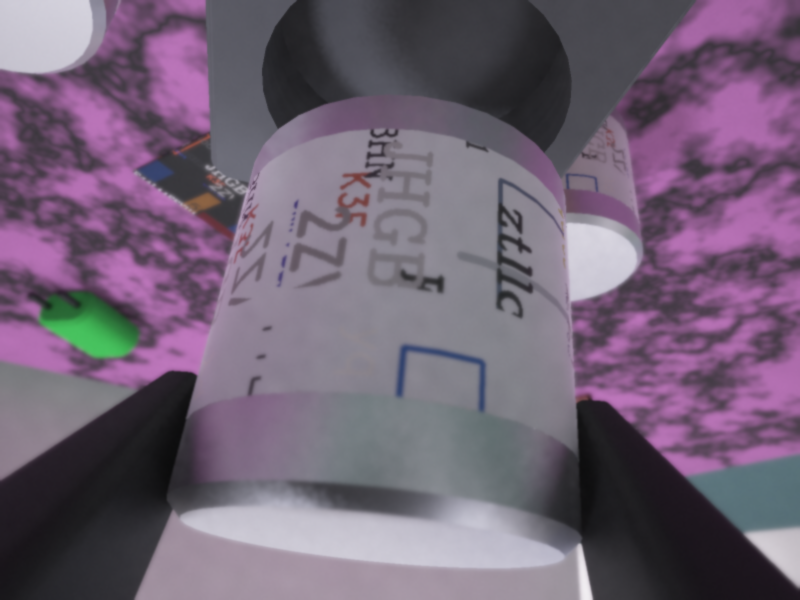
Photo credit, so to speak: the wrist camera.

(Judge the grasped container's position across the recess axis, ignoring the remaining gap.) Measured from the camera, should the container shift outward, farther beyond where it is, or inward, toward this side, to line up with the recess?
Inward
